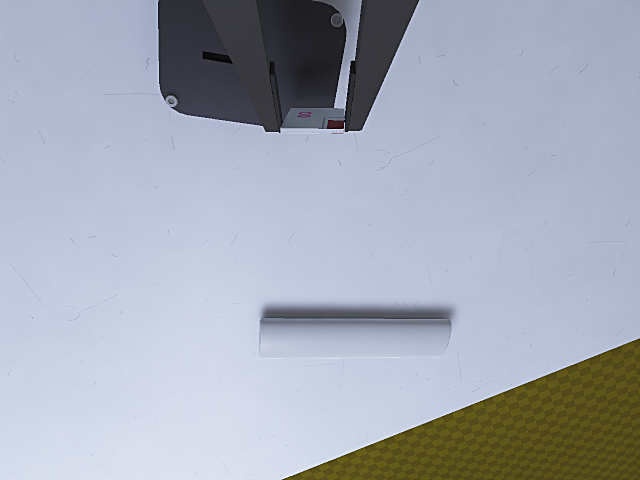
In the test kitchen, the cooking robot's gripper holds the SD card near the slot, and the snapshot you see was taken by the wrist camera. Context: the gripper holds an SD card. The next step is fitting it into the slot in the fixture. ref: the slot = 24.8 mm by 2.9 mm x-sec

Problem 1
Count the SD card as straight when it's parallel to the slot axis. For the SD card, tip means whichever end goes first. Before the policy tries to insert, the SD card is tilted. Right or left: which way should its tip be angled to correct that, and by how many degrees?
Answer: Left, 10 degrees
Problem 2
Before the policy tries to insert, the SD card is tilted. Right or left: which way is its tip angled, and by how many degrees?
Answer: Right, 10 degrees
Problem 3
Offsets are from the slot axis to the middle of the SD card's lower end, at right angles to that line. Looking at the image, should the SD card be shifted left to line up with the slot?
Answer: Yes
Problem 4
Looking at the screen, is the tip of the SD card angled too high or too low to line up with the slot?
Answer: Too high
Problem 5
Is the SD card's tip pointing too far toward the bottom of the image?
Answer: No
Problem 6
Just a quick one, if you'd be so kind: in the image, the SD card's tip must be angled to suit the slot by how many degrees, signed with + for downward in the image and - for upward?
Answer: +2°
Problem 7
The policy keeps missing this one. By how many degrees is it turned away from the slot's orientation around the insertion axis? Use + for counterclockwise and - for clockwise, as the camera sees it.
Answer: 10°
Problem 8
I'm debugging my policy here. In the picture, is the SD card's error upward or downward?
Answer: Downward
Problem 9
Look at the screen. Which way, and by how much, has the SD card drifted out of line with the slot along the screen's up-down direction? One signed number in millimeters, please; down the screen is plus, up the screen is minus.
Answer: +20.1 mm
